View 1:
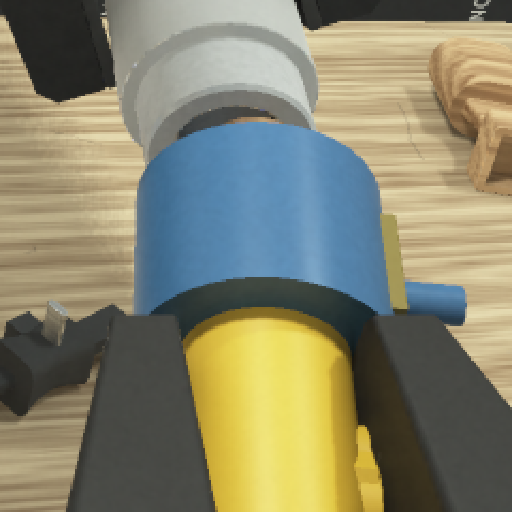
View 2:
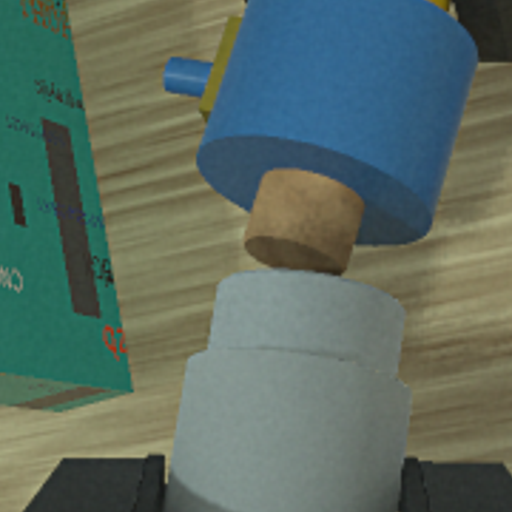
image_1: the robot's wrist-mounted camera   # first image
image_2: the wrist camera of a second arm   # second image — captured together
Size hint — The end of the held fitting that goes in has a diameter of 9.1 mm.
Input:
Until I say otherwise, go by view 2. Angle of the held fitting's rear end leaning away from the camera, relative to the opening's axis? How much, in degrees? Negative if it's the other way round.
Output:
3

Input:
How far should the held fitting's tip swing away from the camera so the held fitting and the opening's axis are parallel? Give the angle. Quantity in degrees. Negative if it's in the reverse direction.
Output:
3

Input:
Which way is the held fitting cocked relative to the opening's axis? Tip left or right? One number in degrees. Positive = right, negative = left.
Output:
-8

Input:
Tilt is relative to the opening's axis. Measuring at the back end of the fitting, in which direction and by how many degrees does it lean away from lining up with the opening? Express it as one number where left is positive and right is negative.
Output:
-8°

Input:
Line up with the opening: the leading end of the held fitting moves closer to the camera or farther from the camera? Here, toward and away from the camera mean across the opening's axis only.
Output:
Farther
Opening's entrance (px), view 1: [230, 151]
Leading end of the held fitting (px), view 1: [253, 149]
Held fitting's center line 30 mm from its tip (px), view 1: [269, 453]
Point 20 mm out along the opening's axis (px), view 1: [269, 324]
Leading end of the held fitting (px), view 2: [293, 258]
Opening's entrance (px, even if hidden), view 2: [312, 296]
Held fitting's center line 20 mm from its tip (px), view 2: [357, 50]
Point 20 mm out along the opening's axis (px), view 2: [344, 77]
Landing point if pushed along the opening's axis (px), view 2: [288, 286]
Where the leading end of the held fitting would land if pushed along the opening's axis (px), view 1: [249, 130]

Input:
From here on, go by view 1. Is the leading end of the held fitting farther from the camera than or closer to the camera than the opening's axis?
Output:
Closer

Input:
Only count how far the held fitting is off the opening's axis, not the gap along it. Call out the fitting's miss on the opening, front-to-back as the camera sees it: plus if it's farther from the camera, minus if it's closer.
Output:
-2.1 mm
